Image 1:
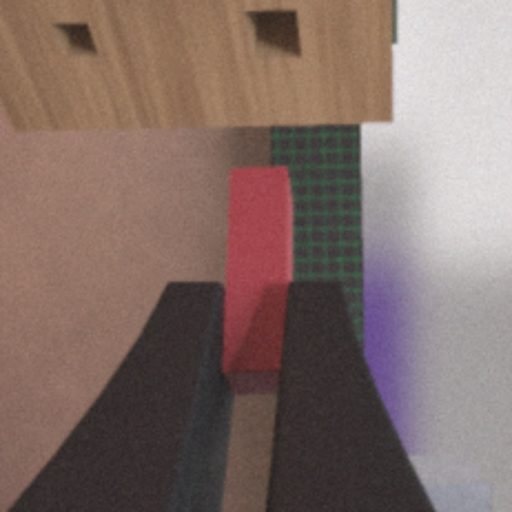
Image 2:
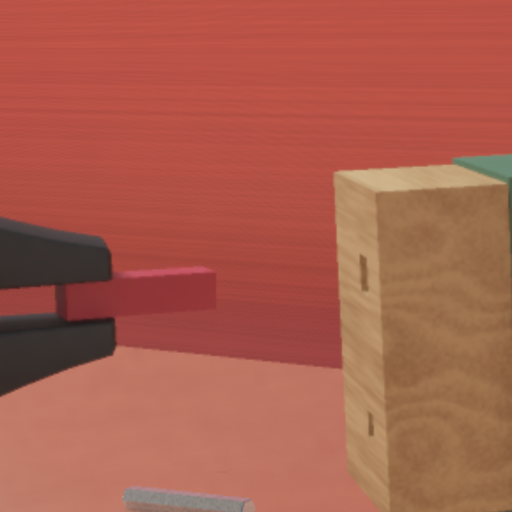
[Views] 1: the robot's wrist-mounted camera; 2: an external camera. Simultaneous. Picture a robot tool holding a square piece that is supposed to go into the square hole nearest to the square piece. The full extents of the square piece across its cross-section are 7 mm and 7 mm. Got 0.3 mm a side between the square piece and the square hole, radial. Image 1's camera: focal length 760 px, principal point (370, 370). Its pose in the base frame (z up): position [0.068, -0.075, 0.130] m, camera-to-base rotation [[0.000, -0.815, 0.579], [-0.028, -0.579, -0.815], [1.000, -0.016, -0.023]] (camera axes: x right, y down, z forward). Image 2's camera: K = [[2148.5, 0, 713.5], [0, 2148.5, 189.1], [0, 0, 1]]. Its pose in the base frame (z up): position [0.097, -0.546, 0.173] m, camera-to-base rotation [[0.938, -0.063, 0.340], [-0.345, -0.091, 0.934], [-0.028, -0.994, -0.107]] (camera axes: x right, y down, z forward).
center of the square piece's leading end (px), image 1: (262, 183)
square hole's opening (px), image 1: (274, 34)
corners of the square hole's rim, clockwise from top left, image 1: (244, 11), (296, 9), (301, 57), (252, 58)
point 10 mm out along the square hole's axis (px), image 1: (268, 74)
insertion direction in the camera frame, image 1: [0.00, -0.81, 0.59]
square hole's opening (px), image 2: (364, 274)
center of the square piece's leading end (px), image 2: (209, 287)
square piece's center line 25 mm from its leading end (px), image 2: (75, 297)
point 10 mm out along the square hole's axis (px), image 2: (312, 278)
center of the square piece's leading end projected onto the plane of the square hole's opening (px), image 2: (366, 275)
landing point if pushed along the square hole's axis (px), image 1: (278, 53)
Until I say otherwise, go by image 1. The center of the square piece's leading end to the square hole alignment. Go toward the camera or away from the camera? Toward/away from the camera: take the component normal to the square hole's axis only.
toward
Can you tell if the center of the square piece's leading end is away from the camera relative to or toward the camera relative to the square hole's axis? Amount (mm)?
away, 2.9 mm
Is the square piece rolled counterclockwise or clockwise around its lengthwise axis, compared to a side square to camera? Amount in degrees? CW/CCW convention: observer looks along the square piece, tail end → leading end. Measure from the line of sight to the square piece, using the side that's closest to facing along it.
counterclockwise, 8°
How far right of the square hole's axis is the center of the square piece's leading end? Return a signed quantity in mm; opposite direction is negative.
1.0
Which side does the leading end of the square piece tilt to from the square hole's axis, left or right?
left
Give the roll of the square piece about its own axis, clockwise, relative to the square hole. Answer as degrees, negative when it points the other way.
2
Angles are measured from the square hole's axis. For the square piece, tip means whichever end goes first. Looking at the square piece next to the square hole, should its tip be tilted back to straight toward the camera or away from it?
Its tip should be tilted back away from the camera.
